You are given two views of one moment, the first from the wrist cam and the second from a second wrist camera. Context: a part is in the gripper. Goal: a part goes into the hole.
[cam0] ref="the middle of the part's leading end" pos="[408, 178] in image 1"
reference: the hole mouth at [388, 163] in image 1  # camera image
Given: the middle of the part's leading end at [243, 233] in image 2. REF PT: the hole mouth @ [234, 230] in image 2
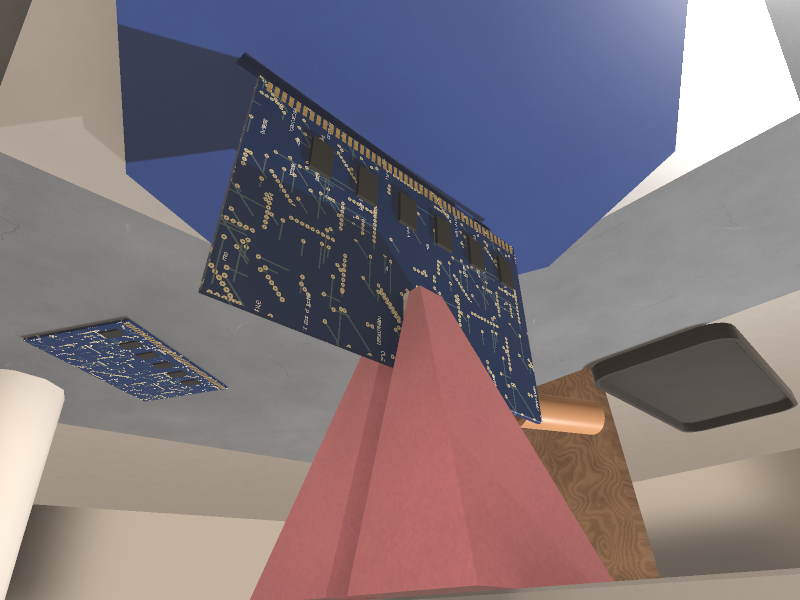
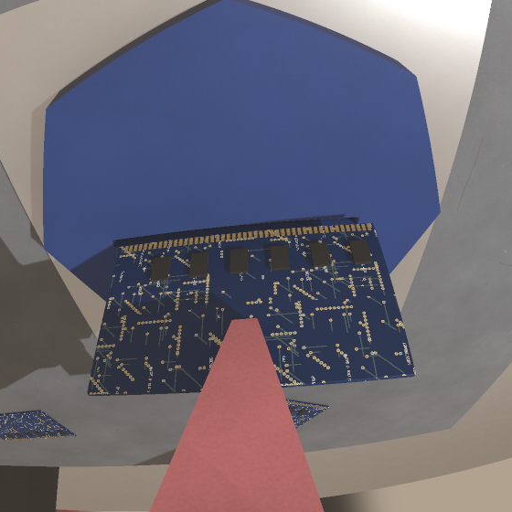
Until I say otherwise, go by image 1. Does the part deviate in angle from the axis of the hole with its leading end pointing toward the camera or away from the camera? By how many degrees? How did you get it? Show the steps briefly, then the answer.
Leading end at [408, 178]
30 mm back along its center line: [409, 258]
If it were straight, that would be at [415, 260]
The difference has a component of 2.7 px toward the camera
At about 2.28 px/mm, that's 2.7 / 2.28 = 1.2 mm
Its back end leans asin(1.2 / 30) = 2° that way, so its leading end points away from the camera
So: away, 2°

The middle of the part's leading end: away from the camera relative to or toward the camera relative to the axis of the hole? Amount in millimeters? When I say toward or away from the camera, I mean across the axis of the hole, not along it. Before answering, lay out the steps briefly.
Image 1: leading end at [408, 178], hole at [388, 163]
Image 2: leading end at [243, 233], hole at [234, 230]
Let g be the gap along the axis, d the offset away from image 1's camera, and s the offset to the right in image 1
s ≈ 5.5 mm
In image 1 it looks 4.5 mm out along the axis: 0.68 g + 0.73 d - 0.02 s = 4.5
In image 2 it looks 3.1 mm across the axis (right is positive): 0.75 d + 0.66 s = 3.1
Solving: g = 7.5 mm, d = -0.7 mm
So: toward, 0.7 mm

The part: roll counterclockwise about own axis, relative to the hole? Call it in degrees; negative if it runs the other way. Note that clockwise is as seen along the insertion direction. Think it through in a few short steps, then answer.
Across its leading end, its midline runs from [267, 83] to [507, 245]
Matched to the hole, that would run from [274, 74] to [500, 249]
So it's rolled about 4° counterclockwise
So: 4

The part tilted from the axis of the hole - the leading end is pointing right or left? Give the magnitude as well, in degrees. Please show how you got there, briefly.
Leading end at [408, 178]
30 mm back along its center line: [409, 258]
If it were straight, that would be at [415, 260]
The difference has a component of 6.7 px left
At about 3.83 px/mm, that's 6.7 / 3.83 = 1.7 mm
Its back end leans asin(1.7 / 30) = 3° that way, so its leading end points right
So: right, 3°
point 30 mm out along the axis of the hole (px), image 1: [393, 241]
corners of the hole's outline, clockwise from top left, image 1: [245, 53], [489, 229], [481, 234], [237, 65]
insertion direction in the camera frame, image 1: [-0.06, -0.85, 0.53]
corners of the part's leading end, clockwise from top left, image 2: [126, 245], [366, 223], [365, 226], [127, 248]
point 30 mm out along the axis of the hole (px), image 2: [240, 287]
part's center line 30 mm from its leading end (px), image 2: [244, 296]
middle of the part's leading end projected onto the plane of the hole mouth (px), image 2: [242, 220]
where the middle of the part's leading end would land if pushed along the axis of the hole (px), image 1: [406, 160]
